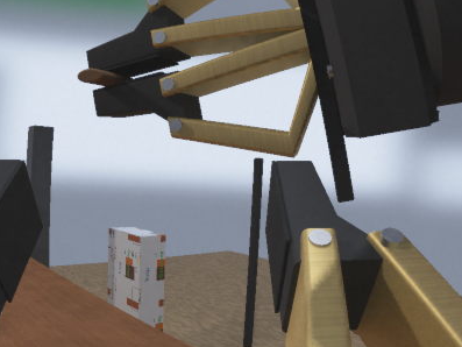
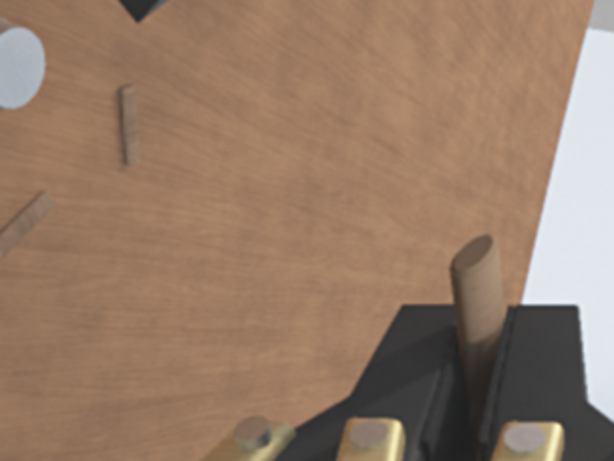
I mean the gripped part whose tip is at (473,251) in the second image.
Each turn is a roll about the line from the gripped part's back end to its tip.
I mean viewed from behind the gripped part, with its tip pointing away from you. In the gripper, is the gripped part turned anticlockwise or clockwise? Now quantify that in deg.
13° anticlockwise
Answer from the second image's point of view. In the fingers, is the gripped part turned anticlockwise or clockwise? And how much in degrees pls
13° clockwise
